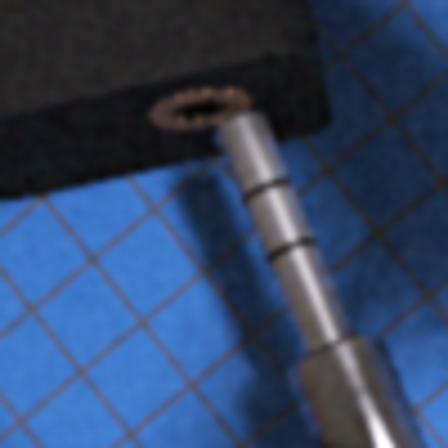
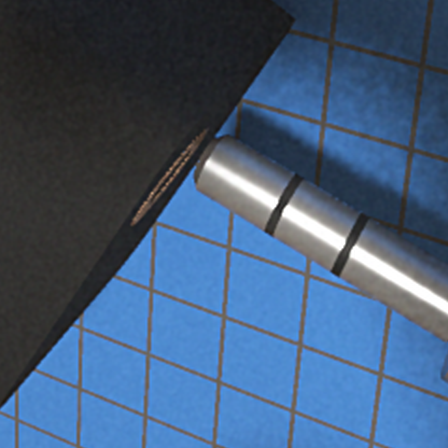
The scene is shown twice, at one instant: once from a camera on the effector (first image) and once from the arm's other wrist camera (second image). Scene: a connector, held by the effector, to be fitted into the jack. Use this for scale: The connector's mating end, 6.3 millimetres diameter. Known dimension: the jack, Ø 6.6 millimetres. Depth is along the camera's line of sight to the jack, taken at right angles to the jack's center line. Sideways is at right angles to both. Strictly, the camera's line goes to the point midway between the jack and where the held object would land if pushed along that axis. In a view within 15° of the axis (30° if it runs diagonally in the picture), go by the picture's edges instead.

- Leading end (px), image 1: x=236, y=120
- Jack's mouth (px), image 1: x=200, y=109
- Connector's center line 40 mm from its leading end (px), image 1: x=366, y=431
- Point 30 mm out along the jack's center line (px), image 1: x=253, y=360
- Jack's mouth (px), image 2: x=170, y=175
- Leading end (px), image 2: x=205, y=157
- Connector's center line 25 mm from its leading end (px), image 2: x=422, y=288
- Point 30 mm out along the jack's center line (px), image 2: x=404, y=369
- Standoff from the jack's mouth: 2 mm
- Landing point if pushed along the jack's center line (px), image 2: x=191, y=146
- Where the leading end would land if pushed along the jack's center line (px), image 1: x=233, y=105
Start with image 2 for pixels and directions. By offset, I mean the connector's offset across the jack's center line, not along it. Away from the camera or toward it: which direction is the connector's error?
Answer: Toward the camera.
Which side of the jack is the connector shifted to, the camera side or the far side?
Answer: The camera side, 2 mm.
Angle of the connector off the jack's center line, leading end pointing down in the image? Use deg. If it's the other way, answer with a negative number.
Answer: 8
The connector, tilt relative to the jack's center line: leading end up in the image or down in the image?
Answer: Down
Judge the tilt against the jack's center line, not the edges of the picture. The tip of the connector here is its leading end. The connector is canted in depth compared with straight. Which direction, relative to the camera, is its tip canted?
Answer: Away from the camera
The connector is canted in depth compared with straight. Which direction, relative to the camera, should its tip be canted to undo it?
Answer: Toward the camera
